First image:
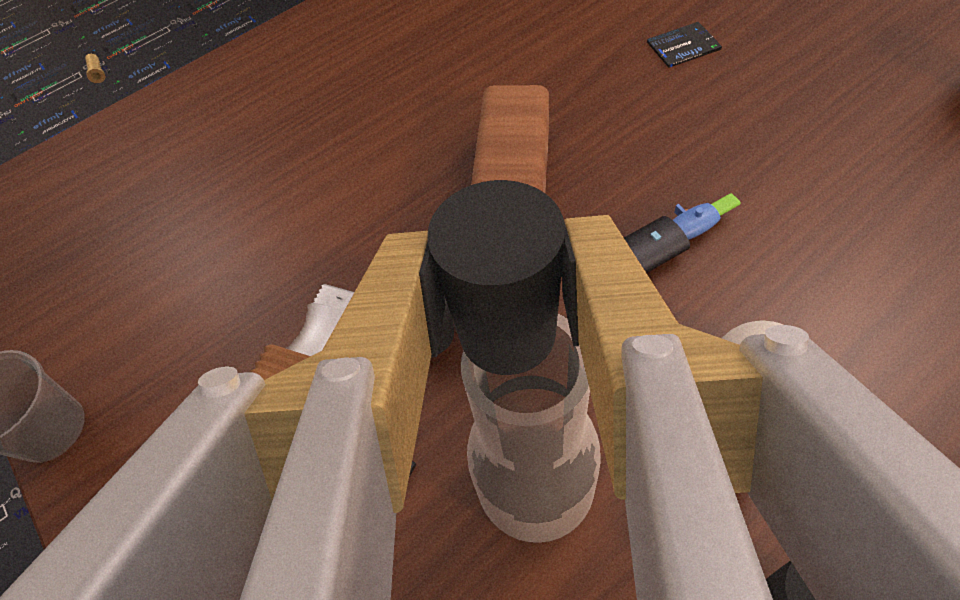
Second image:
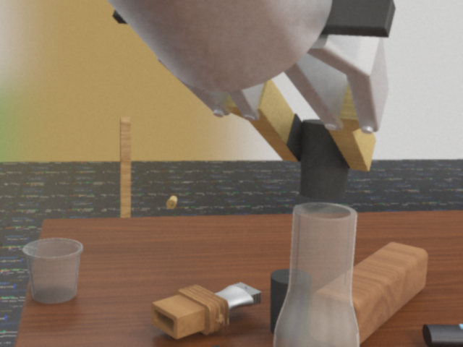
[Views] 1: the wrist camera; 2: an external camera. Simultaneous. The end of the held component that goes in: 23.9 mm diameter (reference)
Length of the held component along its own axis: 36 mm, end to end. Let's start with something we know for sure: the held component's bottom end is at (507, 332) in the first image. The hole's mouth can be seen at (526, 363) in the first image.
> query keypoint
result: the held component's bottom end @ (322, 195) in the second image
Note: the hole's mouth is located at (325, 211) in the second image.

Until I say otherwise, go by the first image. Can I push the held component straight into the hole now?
Not yet. Tilt the held component's upper end 4° towards the camera, pivoting on its tip. Shift the held component 3.5 mm right and 5.1 mm towards the camera. Then guide it straight in.
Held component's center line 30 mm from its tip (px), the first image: (497, 250)
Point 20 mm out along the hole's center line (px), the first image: (522, 321)
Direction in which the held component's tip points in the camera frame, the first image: [0.10, 0.57, 0.82]
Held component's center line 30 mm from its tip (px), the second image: (327, 134)
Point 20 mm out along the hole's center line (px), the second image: (327, 171)
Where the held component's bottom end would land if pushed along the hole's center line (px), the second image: (321, 207)
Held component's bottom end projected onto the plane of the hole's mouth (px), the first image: (509, 345)

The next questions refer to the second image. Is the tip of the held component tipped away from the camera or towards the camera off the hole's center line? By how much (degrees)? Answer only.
Towards, 3°

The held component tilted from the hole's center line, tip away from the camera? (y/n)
No

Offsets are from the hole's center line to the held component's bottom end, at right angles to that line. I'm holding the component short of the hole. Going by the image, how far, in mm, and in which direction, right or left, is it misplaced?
1.9 mm, left

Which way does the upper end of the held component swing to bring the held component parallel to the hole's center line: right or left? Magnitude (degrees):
Left, 1°
